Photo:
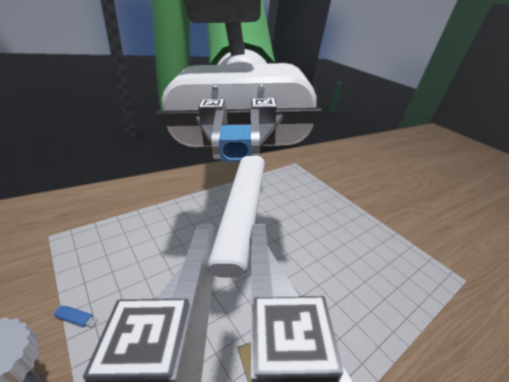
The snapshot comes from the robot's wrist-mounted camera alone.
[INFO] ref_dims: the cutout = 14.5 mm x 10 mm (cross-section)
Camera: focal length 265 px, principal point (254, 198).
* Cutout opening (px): (235, 150)
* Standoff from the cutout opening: 1.30 cm
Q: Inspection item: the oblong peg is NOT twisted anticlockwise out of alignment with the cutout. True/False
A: False
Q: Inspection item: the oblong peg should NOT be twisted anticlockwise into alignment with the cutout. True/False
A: True
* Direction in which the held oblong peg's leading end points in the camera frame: [0.11, -0.59, 0.80]
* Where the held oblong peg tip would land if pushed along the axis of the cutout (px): (252, 152)
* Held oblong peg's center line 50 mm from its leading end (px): (237, 224)
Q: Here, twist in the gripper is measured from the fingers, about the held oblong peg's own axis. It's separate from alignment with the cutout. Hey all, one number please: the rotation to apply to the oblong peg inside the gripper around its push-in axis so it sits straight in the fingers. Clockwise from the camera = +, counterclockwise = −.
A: 7°
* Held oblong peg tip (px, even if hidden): (252, 162)
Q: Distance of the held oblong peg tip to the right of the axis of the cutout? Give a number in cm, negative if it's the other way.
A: 0.99
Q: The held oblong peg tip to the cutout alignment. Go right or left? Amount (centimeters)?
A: Left, 0.99 cm
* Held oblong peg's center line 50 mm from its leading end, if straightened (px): (253, 224)
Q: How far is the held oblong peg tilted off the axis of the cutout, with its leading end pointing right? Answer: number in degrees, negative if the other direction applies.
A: 7
